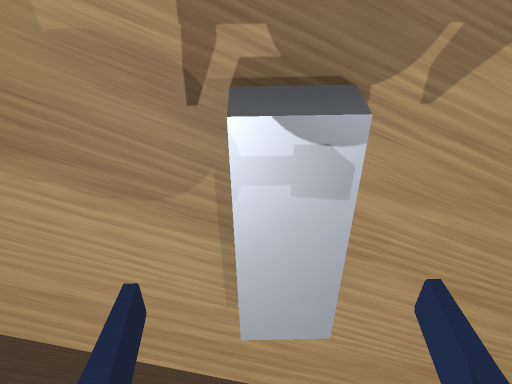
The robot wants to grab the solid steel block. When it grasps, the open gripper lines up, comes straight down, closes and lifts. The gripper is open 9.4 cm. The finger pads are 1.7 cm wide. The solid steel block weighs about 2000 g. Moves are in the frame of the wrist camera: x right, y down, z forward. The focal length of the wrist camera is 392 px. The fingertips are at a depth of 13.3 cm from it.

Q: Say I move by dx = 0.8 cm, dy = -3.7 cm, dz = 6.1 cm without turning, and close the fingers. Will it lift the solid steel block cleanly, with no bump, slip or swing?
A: No.
